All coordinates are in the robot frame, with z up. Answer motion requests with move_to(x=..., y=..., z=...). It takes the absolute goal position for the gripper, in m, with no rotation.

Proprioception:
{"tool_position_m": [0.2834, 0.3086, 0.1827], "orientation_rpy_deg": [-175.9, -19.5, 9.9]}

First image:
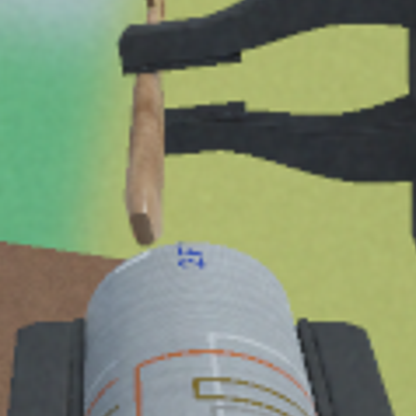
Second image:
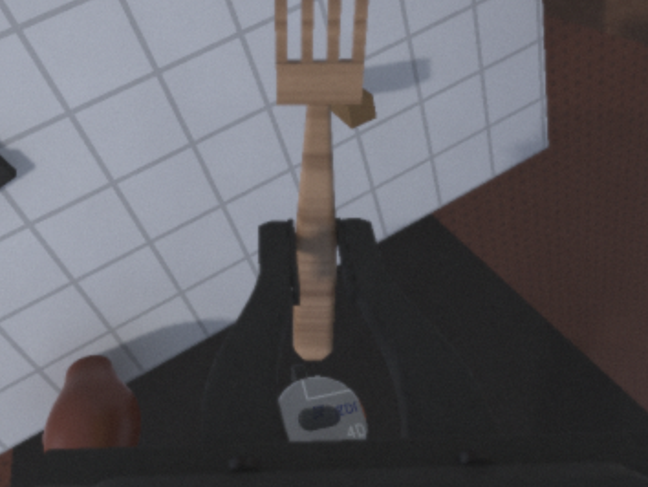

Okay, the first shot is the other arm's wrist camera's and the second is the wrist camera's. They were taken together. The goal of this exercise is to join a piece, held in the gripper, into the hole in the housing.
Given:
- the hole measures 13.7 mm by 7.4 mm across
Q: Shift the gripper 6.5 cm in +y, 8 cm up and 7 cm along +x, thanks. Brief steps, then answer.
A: Now at [0.2834, 0.3086, 0.1827]
Move by [0.0700, 0.0650, 0.0800]
x: 0.2834 + 0.0700 = 0.3534
y: 0.3086 + 0.0650 = 0.3736
z: 0.1827 + 0.0800 = 0.2627
Answer: move_to(x=0.3534, y=0.3736, z=0.2627)
